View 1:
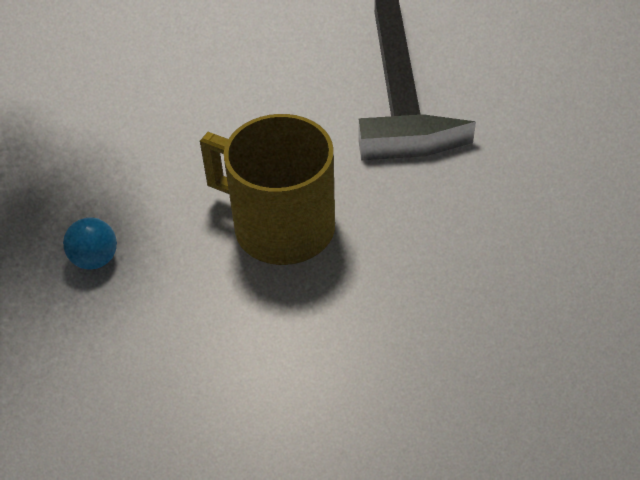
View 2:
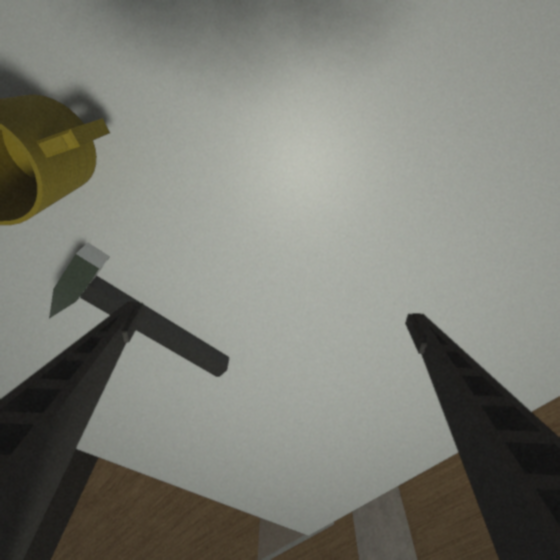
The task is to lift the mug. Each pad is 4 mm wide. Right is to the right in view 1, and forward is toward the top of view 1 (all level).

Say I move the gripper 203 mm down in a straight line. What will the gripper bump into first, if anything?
Nothing
